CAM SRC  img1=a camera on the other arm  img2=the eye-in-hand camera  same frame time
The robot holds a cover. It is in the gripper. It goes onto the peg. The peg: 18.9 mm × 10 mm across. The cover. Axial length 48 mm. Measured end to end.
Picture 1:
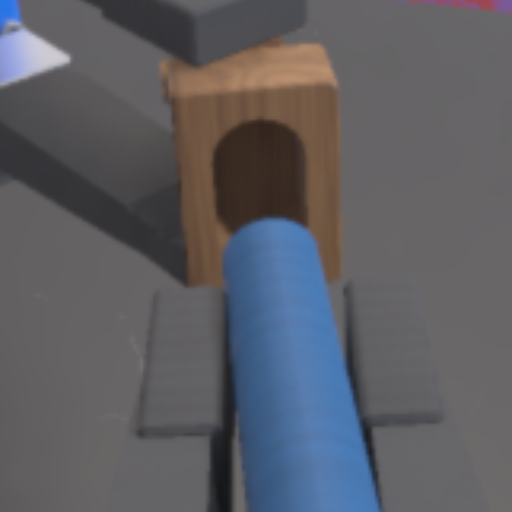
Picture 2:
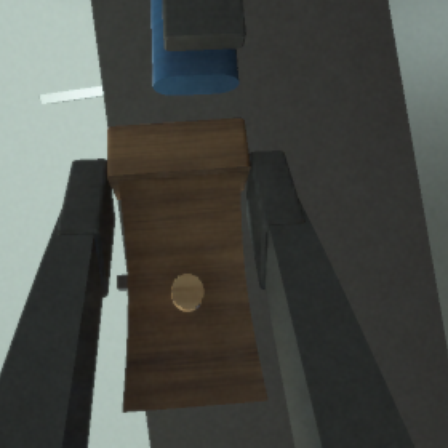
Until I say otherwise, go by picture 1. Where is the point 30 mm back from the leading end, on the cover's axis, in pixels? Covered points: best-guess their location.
[237, 79]
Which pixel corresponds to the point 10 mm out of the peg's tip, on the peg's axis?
[262, 237]
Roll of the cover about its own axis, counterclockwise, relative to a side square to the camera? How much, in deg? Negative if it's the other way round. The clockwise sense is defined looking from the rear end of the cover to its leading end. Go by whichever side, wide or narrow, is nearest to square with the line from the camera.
7.3
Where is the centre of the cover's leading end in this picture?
[261, 194]
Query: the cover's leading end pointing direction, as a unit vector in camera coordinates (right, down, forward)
[0.15, 0.45, -0.88]
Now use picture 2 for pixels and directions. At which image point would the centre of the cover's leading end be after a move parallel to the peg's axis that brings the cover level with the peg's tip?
[174, 86]
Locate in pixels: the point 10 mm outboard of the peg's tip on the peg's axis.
[198, 128]
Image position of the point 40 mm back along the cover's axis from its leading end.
[191, 351]
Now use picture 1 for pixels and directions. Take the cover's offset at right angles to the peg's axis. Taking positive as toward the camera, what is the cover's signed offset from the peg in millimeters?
+5 mm
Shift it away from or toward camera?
Away
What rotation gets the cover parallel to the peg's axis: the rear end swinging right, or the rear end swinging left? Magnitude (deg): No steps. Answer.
right, 0.9 deg
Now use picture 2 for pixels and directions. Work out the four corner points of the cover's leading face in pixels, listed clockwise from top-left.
[105, 126], [245, 116], [237, 147], [116, 156]
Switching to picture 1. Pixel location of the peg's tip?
[272, 292]
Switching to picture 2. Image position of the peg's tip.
[196, 85]
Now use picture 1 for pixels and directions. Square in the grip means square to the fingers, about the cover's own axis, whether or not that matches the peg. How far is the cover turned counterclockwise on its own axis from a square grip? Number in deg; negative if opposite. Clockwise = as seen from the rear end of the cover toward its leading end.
0.0
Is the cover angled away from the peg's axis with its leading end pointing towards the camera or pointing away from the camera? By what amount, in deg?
towards, 1.4 deg
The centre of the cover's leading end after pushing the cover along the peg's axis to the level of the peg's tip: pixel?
[272, 256]
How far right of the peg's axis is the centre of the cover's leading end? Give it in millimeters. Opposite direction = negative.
1
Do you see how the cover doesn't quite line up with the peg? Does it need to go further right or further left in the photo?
It needs to go further left.
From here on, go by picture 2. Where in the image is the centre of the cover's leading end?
[176, 137]
